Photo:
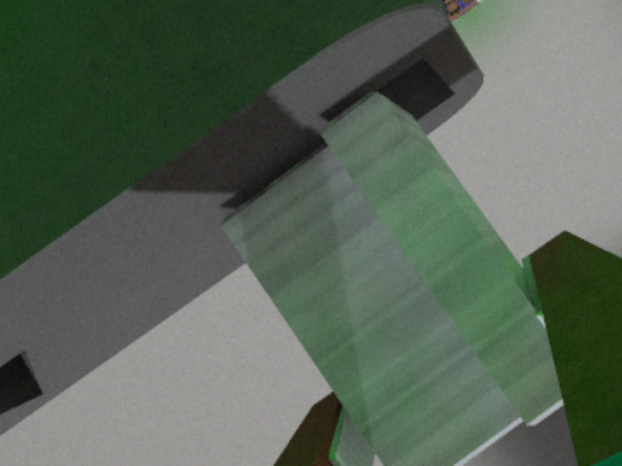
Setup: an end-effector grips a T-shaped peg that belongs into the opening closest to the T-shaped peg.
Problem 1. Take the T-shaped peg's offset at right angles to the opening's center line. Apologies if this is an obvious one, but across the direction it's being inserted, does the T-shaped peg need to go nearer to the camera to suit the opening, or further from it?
further
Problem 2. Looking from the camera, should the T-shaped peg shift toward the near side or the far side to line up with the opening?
Far side
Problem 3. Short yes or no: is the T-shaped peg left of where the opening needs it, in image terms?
Yes
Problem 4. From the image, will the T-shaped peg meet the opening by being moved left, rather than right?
No
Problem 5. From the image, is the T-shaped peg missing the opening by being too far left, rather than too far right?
Yes
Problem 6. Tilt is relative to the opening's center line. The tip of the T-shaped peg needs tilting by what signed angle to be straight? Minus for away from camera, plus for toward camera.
-2°
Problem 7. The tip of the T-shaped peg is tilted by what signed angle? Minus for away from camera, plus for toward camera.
+2°
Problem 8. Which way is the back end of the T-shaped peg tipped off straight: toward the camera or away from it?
The back end is tipped away from the camera.
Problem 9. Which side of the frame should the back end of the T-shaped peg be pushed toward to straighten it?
Left
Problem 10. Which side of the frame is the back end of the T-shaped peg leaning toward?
Right
